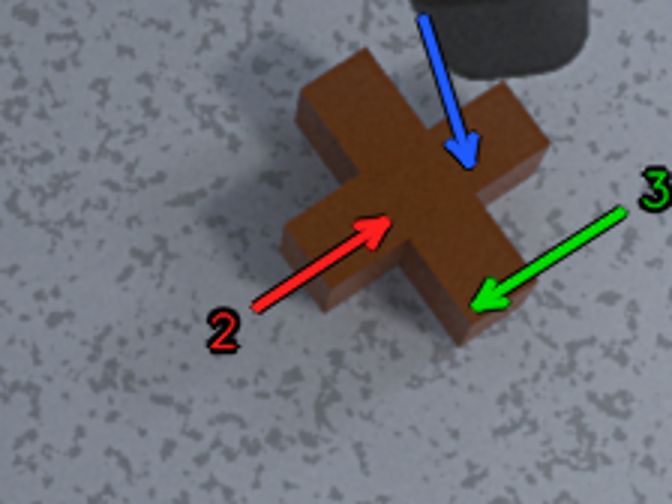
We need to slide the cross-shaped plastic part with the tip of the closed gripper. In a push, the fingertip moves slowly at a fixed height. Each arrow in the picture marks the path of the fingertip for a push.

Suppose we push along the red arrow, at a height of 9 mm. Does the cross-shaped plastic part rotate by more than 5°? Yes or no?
No

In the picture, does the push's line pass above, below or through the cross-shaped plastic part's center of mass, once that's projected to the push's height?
Through it

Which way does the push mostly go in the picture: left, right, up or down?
right
